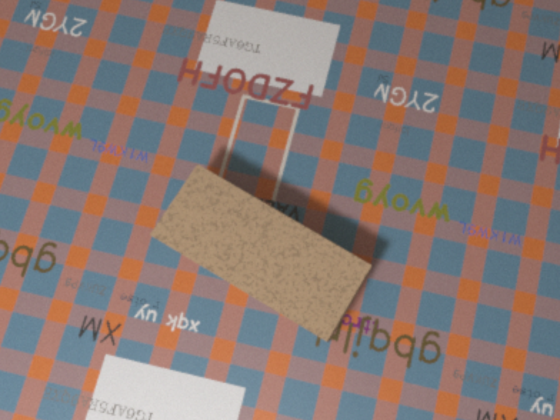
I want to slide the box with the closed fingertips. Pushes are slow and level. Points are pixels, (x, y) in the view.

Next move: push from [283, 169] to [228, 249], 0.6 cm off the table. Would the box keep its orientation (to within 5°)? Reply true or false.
false
